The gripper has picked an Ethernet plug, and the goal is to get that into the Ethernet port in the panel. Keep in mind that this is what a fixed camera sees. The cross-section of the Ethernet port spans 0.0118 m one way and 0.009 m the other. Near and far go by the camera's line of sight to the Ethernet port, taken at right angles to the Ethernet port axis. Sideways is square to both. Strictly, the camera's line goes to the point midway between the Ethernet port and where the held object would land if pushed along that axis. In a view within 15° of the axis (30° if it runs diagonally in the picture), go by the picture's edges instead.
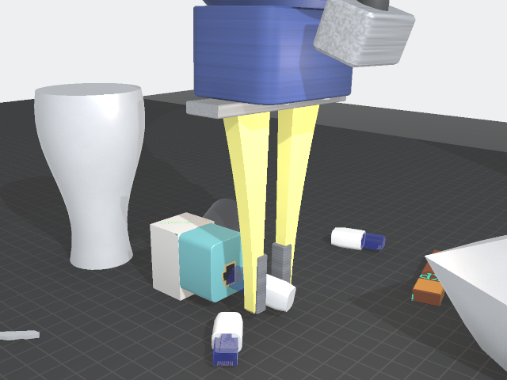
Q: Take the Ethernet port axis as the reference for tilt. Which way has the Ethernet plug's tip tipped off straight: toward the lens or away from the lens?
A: Toward the lens, by 17.2°.
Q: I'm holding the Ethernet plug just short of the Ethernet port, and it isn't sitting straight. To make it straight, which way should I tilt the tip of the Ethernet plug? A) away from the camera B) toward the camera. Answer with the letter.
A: A
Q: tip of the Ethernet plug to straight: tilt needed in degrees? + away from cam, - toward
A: +17.2°
